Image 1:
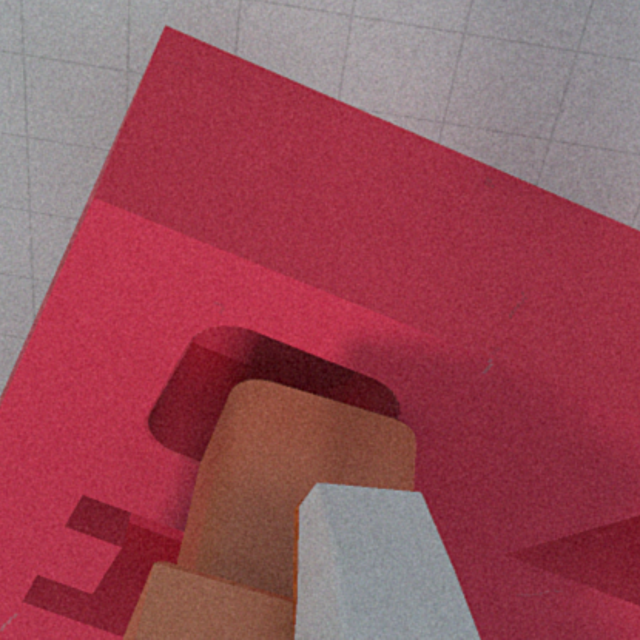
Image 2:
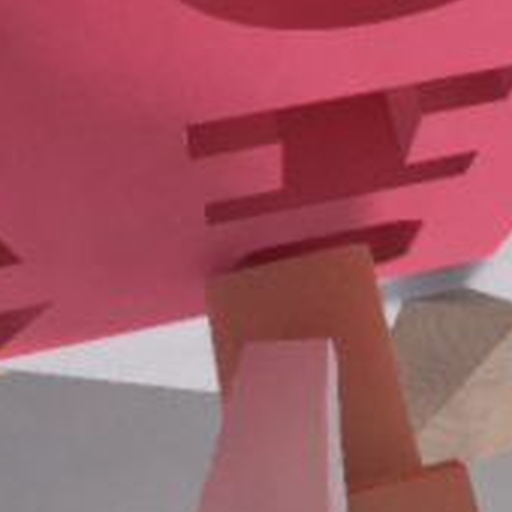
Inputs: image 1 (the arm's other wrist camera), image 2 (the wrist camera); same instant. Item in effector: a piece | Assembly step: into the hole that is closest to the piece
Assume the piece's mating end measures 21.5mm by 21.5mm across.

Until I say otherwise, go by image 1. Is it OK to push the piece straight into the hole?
No. Roll the piece 6.8 degrees clockwise, as seen from its back end. Shift the piece 5 mm left and 3 mm towards the camera. Then guide it straight in.
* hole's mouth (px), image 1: (268,419)
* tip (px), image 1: (304,456)
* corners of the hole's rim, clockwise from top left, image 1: (208,315), (413,396), (321,510), (135,439)
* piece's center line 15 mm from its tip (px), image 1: (286,577)
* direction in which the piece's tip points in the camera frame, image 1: [0.12, -0.57, 0.81]
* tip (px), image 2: (291,277)
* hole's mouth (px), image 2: (328,258)
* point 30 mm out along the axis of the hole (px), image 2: (382,502)
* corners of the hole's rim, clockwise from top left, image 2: (235,254), (427,214), (404,261), (242,295)
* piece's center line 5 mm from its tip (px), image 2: (299,315)
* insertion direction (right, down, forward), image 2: [-0.21, -0.86, 0.46]
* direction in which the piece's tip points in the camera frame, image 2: [-0.21, -0.86, 0.46]
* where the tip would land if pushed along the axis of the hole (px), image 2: (289,263)
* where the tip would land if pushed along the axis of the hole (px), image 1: (306,443)

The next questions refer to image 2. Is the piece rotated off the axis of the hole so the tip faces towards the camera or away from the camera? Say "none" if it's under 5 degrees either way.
none
